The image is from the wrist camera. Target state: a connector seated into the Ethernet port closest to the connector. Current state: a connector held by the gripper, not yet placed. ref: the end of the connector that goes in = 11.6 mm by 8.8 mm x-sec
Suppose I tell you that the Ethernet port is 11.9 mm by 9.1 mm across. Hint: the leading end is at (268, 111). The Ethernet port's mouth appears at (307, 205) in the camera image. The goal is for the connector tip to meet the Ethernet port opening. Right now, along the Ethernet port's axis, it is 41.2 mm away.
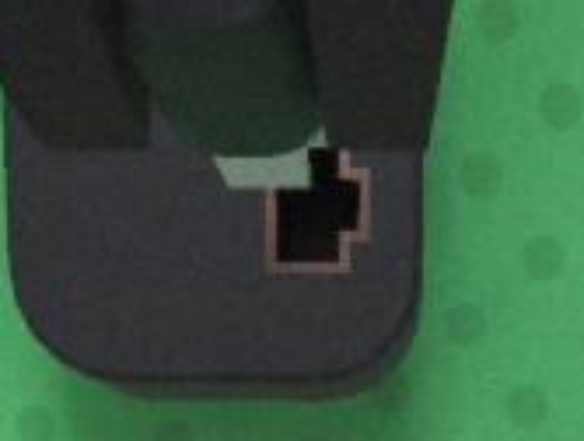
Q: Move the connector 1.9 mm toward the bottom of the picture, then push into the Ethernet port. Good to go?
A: No. That move goes the wrong way. Shift the connector 1.9 mm toward the top of the picture. Then guide it straight in.
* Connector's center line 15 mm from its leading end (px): (245, 50)
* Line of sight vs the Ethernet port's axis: 13°
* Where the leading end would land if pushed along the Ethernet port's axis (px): (308, 223)
